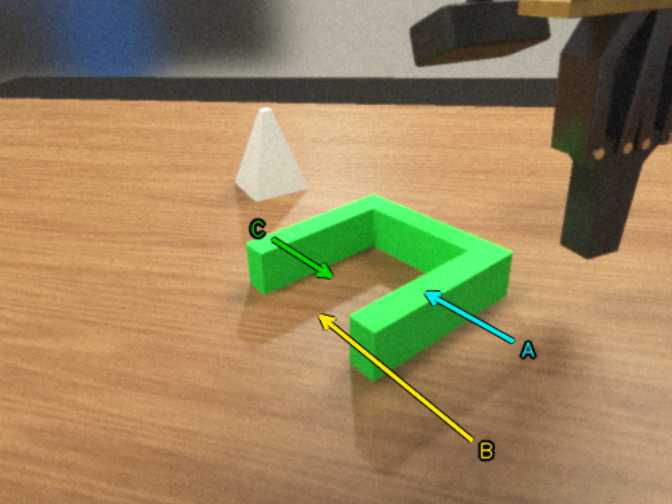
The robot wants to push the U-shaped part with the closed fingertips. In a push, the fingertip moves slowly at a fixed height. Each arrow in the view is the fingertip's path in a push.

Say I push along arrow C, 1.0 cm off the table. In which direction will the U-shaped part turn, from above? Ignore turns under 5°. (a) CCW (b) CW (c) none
a
